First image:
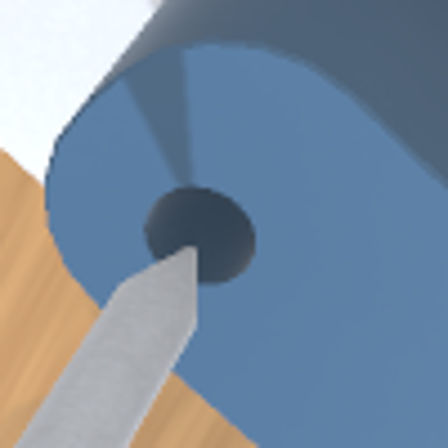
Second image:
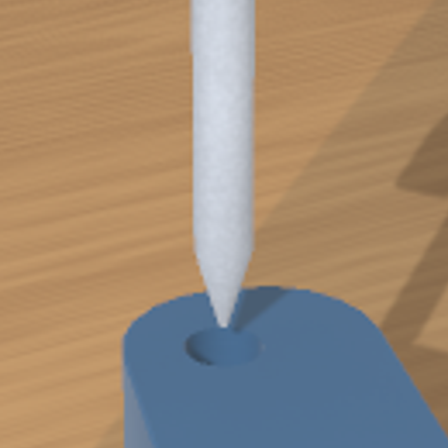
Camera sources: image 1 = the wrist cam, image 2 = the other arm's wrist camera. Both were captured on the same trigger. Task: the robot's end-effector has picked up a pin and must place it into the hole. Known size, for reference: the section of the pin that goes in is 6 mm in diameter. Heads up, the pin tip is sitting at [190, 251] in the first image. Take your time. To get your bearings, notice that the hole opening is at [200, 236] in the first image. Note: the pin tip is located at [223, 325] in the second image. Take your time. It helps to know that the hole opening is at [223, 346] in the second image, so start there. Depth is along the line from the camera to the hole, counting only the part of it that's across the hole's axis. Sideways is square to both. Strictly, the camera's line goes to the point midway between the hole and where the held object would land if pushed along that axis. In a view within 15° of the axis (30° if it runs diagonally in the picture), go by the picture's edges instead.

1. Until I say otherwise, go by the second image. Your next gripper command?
It's lined up and straight, so guide it straight in.
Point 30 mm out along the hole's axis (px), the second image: [223, 76]
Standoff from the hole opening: 2.5 mm
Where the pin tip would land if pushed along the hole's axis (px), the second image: [223, 346]
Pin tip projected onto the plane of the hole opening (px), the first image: [200, 236]

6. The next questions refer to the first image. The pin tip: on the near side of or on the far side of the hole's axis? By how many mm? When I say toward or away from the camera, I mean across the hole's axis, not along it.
0.0 mm
